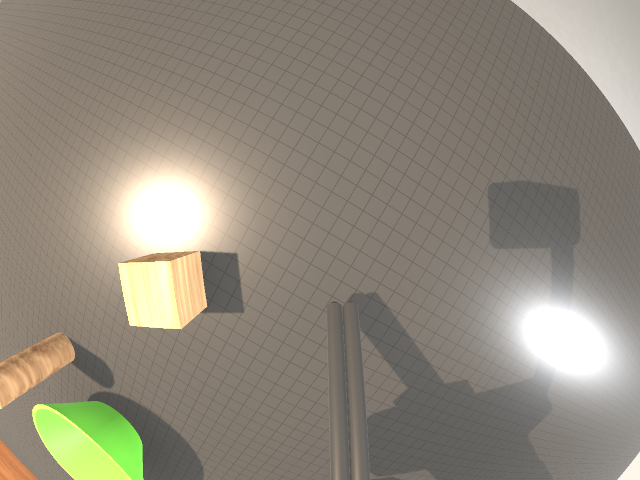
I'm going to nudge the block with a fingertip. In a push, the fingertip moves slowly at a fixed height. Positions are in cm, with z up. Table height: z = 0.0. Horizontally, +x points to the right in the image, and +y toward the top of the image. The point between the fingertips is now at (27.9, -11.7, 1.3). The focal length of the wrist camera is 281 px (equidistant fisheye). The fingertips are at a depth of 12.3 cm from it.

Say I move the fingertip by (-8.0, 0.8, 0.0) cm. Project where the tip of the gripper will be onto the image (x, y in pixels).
(174, 285)

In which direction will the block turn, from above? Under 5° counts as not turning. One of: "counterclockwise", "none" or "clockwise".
none

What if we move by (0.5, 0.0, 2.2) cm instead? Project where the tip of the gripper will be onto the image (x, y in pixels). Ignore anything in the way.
(358, 323)
